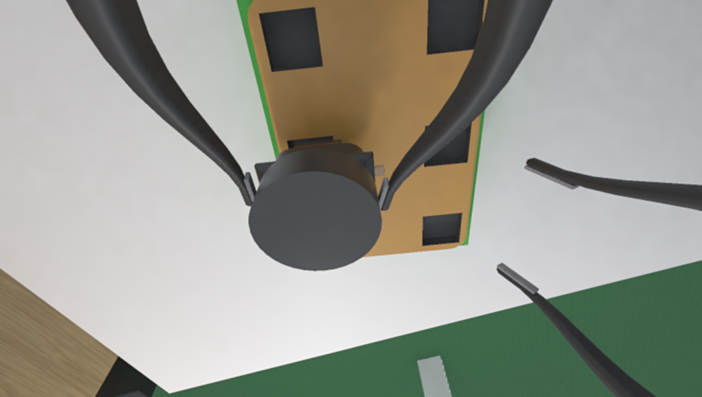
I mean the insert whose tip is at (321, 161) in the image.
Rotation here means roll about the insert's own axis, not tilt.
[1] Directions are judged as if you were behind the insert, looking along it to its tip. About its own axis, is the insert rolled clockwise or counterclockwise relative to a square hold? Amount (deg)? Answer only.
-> 9° counterclockwise
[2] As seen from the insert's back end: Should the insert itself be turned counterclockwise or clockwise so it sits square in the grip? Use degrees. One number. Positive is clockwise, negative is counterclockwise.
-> 9
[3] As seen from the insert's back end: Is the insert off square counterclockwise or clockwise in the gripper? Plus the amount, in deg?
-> 9° counterclockwise
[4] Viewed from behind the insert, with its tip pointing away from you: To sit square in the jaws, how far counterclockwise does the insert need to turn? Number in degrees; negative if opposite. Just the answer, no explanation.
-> -9
